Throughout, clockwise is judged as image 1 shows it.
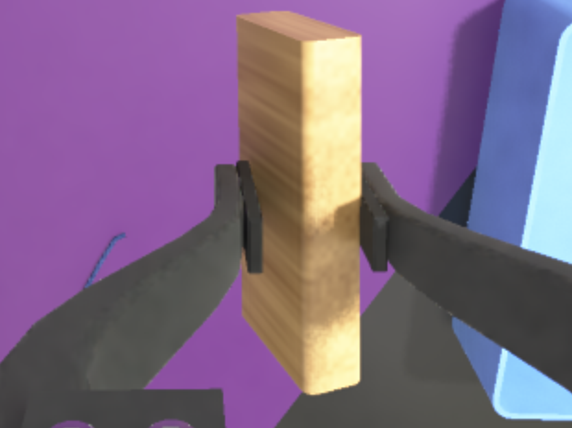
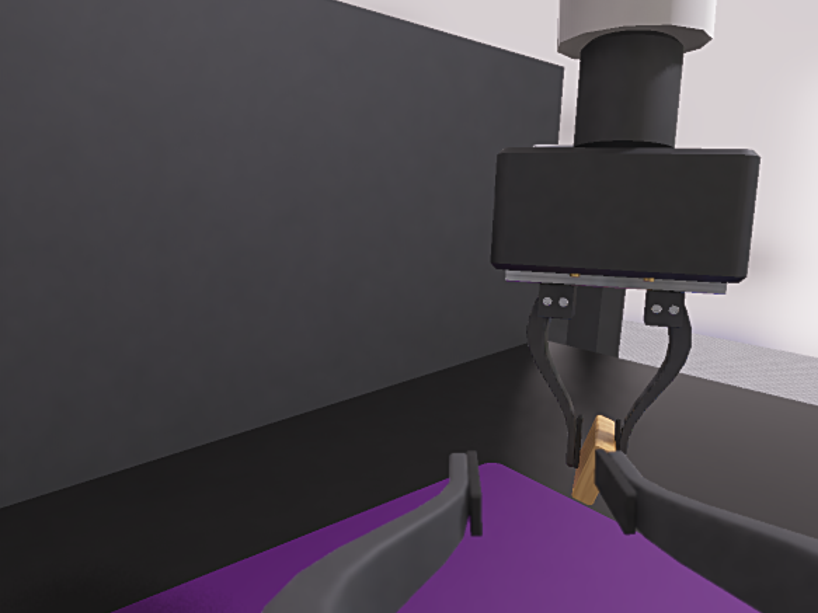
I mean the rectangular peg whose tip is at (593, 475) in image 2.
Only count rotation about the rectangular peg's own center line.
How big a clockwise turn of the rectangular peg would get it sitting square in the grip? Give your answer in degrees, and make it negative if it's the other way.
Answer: 19
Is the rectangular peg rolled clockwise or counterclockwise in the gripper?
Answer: Counterclockwise
